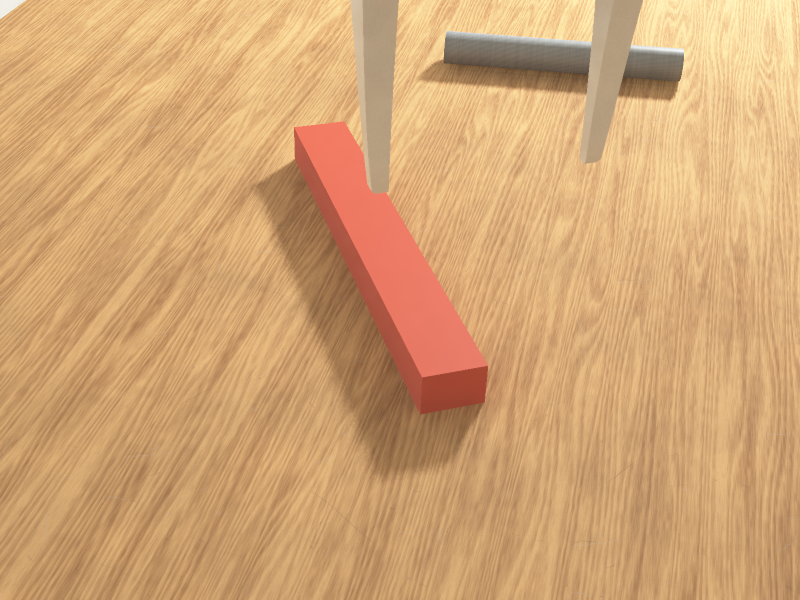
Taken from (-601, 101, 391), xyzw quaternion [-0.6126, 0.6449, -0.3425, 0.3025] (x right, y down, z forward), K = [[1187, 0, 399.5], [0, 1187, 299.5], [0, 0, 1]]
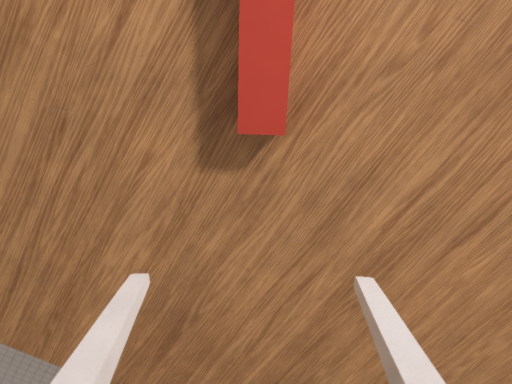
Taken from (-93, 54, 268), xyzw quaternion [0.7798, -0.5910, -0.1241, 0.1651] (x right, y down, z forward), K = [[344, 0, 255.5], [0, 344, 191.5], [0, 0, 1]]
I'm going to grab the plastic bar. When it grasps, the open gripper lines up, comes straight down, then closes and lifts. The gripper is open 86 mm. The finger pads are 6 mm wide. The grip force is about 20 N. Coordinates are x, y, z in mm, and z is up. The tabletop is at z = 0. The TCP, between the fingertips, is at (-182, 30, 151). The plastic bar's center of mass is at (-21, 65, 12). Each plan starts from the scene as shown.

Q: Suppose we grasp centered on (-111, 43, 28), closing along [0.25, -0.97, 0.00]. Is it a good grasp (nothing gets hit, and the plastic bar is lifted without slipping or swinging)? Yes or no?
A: No

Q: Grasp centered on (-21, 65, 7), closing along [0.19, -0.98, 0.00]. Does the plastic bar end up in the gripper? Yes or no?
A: Yes

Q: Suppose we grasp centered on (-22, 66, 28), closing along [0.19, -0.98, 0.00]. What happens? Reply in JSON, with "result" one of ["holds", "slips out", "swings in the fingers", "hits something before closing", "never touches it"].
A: {"result": "never touches it"}

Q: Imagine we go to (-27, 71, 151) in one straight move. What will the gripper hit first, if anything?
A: Nothing

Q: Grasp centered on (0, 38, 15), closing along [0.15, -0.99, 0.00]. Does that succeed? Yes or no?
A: No

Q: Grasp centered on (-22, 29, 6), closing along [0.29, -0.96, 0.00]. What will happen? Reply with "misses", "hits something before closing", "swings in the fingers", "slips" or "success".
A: hits something before closing

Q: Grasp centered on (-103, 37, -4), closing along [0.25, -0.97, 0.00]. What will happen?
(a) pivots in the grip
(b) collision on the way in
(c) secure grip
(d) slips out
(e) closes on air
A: b

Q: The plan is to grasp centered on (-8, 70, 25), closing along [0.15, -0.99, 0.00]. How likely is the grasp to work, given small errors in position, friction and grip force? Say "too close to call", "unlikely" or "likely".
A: too close to call
